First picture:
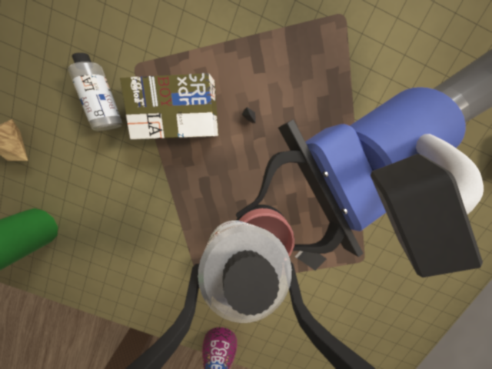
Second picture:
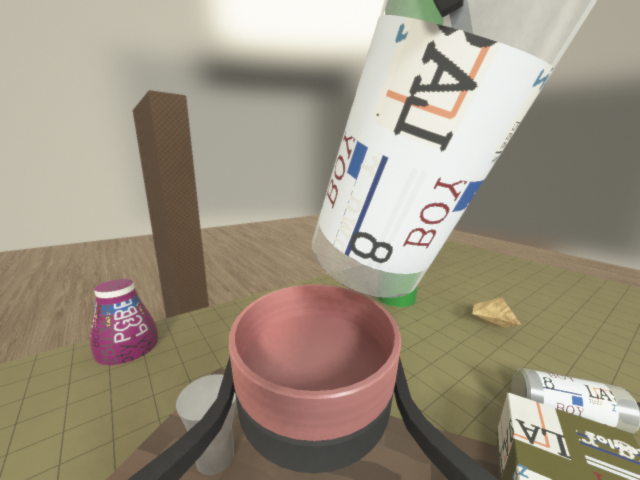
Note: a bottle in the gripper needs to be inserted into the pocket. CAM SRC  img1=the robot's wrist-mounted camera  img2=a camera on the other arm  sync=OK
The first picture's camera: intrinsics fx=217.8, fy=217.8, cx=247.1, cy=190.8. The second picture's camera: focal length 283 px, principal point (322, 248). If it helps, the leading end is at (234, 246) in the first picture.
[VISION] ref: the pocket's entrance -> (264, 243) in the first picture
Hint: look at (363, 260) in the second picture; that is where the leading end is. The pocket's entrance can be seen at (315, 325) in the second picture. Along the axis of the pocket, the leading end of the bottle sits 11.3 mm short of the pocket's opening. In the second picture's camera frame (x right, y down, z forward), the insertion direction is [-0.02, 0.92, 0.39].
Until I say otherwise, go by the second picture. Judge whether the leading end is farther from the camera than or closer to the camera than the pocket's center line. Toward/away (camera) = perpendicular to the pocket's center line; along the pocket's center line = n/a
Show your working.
The second picture: leading end at (363, 260), pocket at (315, 325)
The first picture: leading end at (234, 246), pocket at (264, 243)
Let g be the gap along the axis, d the offset away from the second picture's camera, and s the offset to the right in the second picture
s ≈ 12.8 mm
In the second picture it looks 19.1 mm out along the axis: 0.79 g + 0.61 d - 0.06 s = 19.1
In the first picture it looks -19.9 mm across the axis (right is positive): -0.99 d - 0.16 s = -19.9
Solving: g = 11.2 mm, d = 18.0 mm
Final answer: Farther

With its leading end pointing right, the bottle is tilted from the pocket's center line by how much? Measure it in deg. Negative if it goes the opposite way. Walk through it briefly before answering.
Leading end at (363, 260)
50 mm back along its center line: (446, 77)
If it were straight, that would be at (379, 70)
The difference has a component of 59.4 px right
At about 4.58 px/mm, that's 59.4 / 4.58 = 13.0 mm
Its tail end leans asin(13.0 / 50) = 15° that way, so its leading end points left
Final answer: -15

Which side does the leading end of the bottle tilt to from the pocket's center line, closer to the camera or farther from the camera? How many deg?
Farther, 12°

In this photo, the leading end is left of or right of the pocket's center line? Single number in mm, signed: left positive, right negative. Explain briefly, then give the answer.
Leading end at (363, 260), pocket at (315, 325)
Gap along the axis ≈ 11.3 mm
Pushed straight in, it lands at (361, 292)
Its miss has a component of 43.6 px right
Scale that way ≈ 3.41 px/mm
Offset = 43.6 / 3.41 = 12.8 mm
Final answer: -12.8
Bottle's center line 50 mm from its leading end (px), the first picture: (241, 262)
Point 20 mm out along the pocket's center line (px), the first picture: (268, 257)
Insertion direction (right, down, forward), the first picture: [-0.06, -0.22, 0.97]
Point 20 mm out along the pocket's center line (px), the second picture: (316, 256)
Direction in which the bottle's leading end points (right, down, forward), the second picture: [-0.26, 0.78, 0.57]
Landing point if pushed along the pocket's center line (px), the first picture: (234, 238)

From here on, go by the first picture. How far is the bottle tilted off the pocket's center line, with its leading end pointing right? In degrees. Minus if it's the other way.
-7
